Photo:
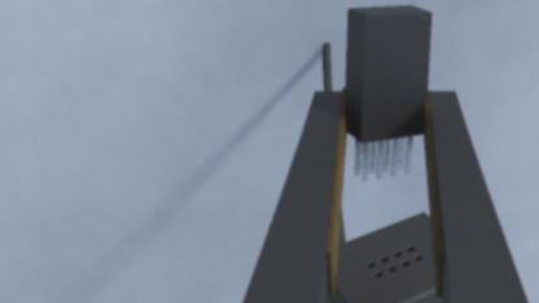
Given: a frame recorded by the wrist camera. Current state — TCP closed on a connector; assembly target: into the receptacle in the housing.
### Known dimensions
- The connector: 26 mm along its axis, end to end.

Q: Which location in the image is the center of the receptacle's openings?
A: (394, 261)

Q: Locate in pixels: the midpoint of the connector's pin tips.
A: (382, 174)

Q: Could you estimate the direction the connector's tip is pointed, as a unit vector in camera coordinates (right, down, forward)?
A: [-0.04, 0.98, 0.18]

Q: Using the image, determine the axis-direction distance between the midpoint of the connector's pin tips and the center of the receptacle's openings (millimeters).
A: 18.3 mm

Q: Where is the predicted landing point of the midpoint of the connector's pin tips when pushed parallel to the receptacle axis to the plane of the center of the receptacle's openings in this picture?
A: (384, 265)

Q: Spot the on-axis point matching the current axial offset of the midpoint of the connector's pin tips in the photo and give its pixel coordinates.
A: (393, 170)

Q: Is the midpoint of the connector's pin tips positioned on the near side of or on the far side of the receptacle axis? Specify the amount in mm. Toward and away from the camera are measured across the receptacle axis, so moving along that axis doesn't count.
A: Near side, 0.9 mm

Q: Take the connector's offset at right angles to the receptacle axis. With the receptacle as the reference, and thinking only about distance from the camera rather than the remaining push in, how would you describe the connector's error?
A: Closer to the camera than the target

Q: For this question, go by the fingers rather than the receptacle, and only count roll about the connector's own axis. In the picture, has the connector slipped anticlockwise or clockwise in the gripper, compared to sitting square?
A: anticlockwise

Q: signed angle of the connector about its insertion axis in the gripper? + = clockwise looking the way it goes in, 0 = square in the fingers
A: -28.5°

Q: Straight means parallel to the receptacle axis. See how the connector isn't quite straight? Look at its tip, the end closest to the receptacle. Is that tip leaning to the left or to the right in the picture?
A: Left

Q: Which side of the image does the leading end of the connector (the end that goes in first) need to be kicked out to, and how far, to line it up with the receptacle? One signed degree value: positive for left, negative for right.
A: -3.7°

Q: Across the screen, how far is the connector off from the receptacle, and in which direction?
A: 1.7 mm to the left

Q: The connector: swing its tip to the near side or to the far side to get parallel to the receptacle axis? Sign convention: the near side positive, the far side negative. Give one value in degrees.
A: -14.4

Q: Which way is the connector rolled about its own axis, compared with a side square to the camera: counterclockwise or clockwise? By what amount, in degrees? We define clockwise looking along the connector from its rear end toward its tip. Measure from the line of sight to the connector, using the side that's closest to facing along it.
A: Counterclockwise, 29.3°

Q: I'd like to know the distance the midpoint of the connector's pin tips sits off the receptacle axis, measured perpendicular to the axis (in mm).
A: 1.9 mm
